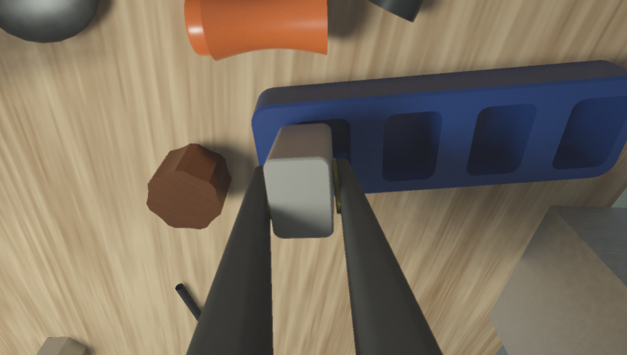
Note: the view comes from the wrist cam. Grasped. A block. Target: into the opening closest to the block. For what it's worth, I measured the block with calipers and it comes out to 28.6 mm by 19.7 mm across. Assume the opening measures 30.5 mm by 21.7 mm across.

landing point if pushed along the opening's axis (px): [307, 155]

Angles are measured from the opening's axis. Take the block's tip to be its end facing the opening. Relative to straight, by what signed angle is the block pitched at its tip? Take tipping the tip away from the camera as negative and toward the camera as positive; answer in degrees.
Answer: -7°
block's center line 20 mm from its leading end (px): [303, 183]
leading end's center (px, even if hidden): [307, 159]

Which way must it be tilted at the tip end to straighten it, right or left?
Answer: left

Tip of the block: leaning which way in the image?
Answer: Right
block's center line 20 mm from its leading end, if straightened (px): [307, 189]
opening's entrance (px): [323, 155]
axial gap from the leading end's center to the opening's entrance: 3.2 mm

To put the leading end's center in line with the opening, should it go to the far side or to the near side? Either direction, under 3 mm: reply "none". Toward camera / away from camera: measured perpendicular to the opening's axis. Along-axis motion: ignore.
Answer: none

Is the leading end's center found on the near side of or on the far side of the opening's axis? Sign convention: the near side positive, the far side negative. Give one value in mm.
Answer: 0.5
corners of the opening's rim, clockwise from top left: [292, 122], [350, 117], [351, 184], [300, 188]
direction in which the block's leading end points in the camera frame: [0.06, -0.45, 0.89]
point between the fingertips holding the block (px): [301, 166]
